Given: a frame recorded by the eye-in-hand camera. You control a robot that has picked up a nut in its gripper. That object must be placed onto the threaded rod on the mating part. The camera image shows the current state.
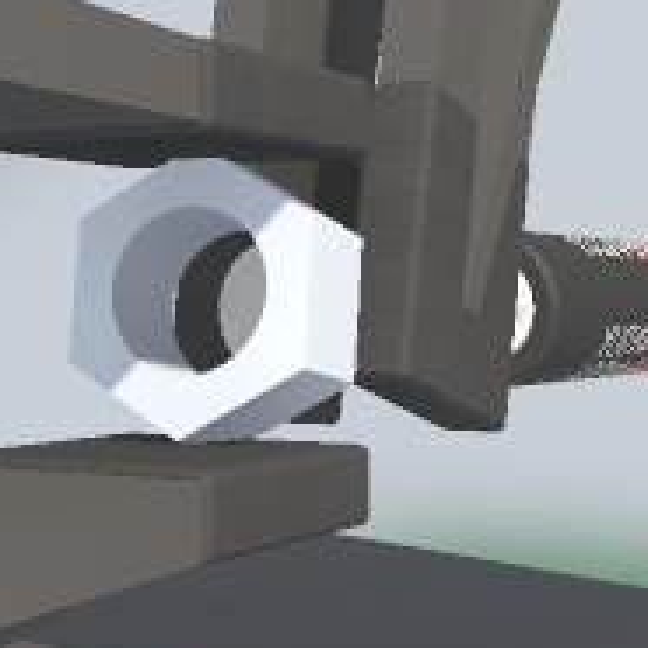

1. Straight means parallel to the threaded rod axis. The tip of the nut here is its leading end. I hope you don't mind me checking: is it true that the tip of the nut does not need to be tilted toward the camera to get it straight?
No

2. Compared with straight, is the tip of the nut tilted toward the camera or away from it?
The tip is tilted 5° away from the camera.

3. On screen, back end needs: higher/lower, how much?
Lower, 8°

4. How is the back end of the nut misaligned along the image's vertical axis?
Tilted up

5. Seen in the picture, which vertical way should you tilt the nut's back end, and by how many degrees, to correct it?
Down, 8°

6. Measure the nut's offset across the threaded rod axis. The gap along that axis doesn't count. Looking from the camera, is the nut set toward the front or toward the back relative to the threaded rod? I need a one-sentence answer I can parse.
It is set toward the back.

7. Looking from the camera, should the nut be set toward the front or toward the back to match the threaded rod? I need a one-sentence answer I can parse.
It should be set toward the front.
